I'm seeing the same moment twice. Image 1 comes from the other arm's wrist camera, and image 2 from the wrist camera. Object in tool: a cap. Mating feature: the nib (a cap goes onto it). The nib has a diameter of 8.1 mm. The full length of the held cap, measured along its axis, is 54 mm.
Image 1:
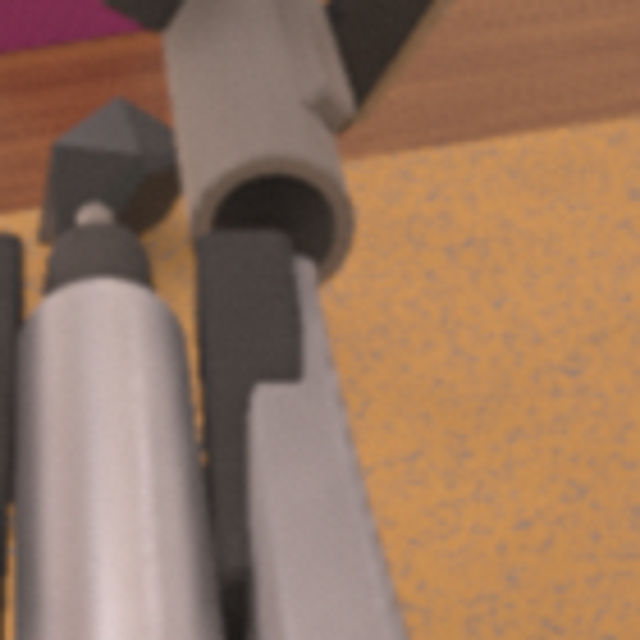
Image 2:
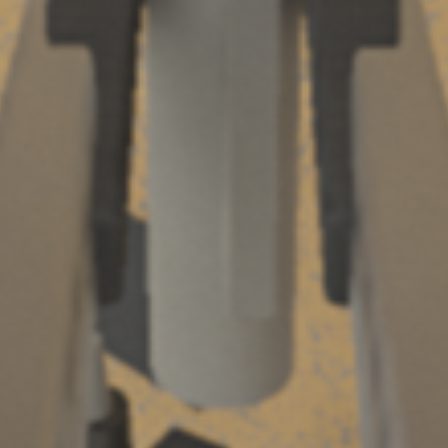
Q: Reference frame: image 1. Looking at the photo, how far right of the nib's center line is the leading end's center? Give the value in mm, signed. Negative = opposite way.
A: 12.7
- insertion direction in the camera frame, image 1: [0.03, 0.45, -0.89]
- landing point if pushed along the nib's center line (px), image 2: (223, 376)
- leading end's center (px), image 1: (273, 230)
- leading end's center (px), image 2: (223, 366)
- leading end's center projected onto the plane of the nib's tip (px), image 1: (274, 237)
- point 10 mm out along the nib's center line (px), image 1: (92, 162)
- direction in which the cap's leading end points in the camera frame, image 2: [-0.01, 0.89, 0.46]
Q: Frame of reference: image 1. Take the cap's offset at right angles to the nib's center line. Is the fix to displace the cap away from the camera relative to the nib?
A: No
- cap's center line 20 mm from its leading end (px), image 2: (223, 172)
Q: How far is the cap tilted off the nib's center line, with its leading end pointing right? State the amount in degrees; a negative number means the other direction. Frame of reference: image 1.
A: 0
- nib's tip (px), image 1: (95, 219)
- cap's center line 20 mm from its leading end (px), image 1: (250, 122)
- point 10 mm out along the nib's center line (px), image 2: (82, 245)
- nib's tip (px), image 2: (87, 338)
